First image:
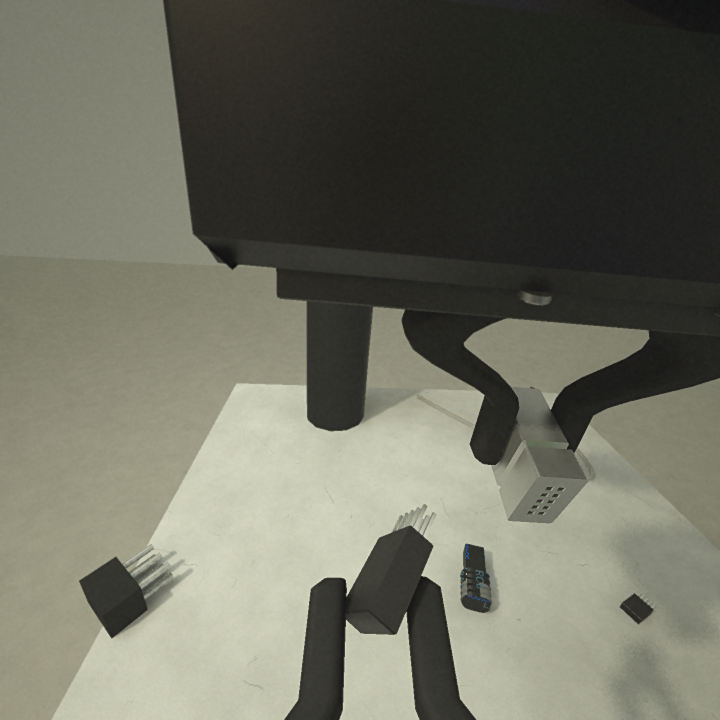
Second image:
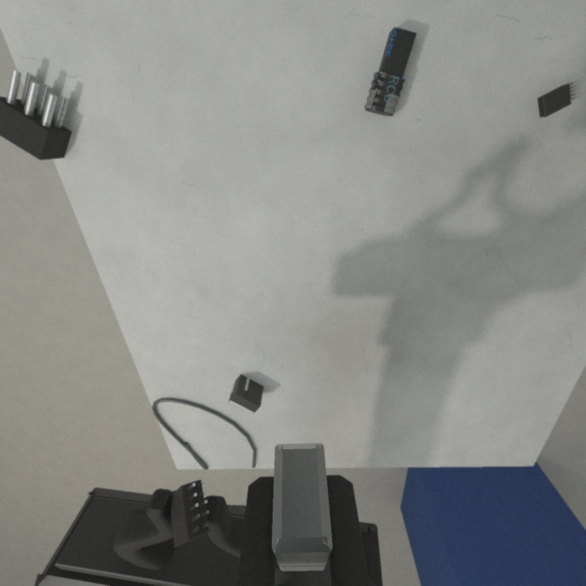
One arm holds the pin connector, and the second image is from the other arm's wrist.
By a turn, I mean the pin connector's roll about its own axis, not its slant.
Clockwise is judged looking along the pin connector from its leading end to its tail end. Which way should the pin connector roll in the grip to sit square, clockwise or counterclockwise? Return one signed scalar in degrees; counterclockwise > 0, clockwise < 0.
-31
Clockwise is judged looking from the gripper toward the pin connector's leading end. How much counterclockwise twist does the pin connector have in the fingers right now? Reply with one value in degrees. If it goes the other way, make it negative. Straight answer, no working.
-31
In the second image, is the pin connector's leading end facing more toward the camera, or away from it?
toward
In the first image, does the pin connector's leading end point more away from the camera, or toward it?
away
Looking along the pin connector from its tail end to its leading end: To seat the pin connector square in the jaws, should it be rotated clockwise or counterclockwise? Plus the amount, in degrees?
counterclockwise, 31°
